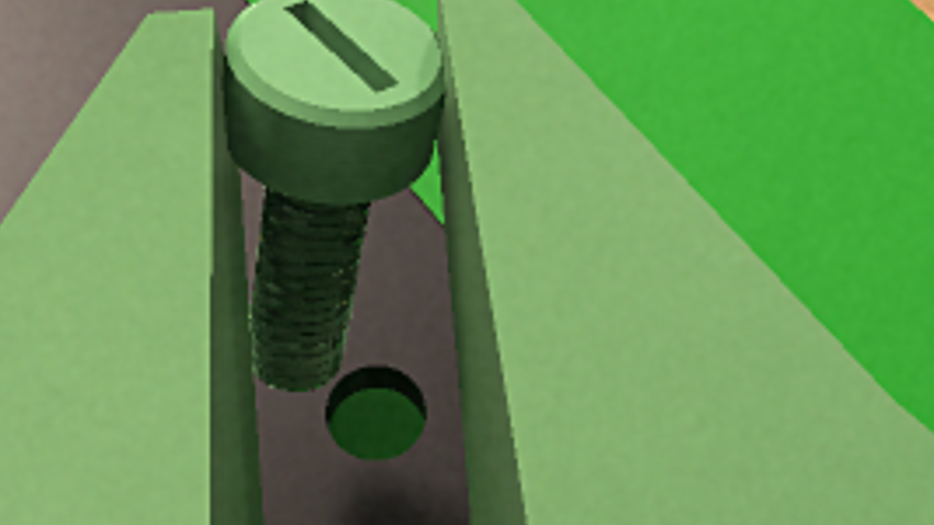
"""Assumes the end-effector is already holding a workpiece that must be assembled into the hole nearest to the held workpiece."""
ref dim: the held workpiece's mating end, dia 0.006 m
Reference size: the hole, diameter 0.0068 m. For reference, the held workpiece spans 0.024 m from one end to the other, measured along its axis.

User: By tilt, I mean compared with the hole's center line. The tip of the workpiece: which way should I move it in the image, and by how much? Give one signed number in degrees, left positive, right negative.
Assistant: -11°
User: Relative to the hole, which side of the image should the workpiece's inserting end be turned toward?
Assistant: Right
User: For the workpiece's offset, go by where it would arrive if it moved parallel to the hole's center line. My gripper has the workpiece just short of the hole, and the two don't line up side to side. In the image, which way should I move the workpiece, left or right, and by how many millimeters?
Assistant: Right, 4.8 mm
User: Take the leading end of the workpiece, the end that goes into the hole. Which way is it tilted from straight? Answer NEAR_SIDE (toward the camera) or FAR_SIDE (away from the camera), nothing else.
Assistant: NEAR_SIDE
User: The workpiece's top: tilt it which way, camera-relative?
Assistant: Toward the camera.
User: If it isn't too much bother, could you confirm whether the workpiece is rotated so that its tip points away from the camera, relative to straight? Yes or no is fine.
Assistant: No
